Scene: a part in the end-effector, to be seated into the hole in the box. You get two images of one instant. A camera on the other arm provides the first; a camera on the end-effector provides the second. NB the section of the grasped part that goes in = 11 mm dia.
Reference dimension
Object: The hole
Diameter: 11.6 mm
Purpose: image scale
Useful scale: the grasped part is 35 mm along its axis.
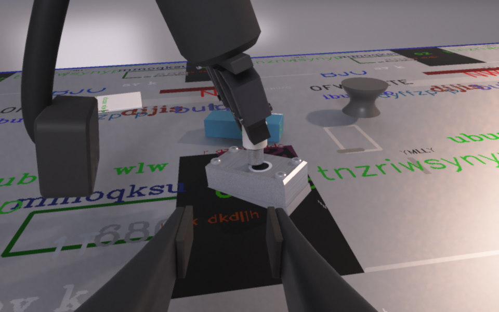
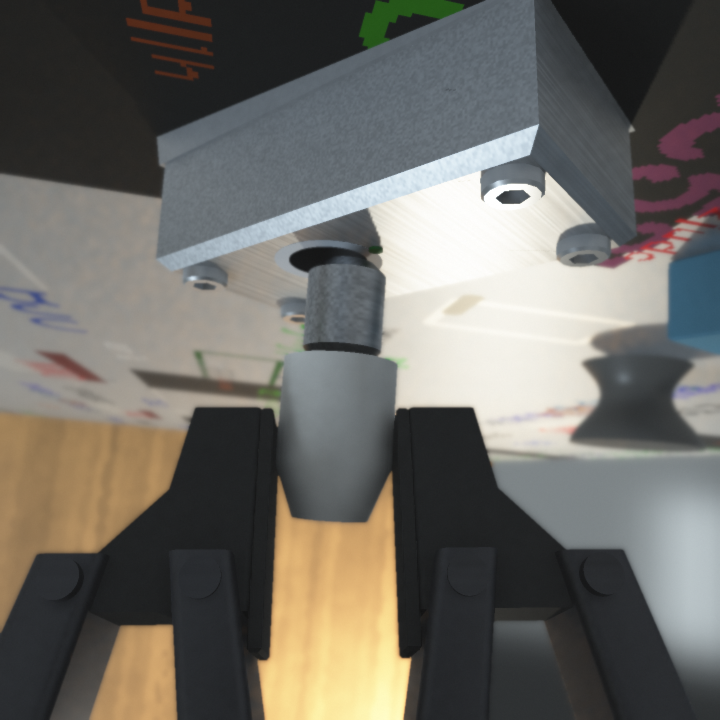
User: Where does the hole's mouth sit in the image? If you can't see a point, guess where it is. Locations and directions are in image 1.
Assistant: (260, 166)

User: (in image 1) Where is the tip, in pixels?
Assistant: (255, 163)

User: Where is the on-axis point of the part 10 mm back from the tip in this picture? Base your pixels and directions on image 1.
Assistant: (255, 150)

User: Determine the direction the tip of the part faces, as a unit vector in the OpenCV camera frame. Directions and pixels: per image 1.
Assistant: [0.03, 0.89, 0.45]

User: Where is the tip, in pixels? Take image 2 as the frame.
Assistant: (348, 265)

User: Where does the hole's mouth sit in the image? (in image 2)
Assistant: (328, 261)

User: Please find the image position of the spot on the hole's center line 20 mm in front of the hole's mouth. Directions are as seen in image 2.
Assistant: (323, 396)

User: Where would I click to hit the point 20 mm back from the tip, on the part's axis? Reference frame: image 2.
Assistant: (337, 404)

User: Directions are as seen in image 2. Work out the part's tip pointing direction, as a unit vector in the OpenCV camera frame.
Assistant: [0.07, -0.98, 0.17]

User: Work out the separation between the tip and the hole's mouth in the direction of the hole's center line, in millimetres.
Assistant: 1

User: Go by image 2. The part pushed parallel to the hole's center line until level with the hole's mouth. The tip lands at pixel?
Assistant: (348, 256)

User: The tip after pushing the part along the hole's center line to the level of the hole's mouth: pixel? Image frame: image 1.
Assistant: (255, 165)

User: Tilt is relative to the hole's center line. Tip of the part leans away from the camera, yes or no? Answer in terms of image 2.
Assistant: No

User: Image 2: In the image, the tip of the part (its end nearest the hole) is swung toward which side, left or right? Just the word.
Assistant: right

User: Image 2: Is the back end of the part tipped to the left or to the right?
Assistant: left

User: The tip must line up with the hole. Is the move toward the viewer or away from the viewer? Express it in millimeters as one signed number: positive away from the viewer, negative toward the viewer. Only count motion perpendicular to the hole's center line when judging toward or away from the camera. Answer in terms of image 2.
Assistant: +2

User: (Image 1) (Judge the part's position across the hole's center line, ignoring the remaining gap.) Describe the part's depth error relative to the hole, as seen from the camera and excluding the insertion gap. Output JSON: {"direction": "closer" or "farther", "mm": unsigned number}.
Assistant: {"direction": "farther", "mm": 2}

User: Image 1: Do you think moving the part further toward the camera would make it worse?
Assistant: No

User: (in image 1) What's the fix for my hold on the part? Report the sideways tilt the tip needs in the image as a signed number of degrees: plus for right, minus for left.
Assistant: 4°

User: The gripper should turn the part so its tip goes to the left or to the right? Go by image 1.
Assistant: So the tip goes to the right.
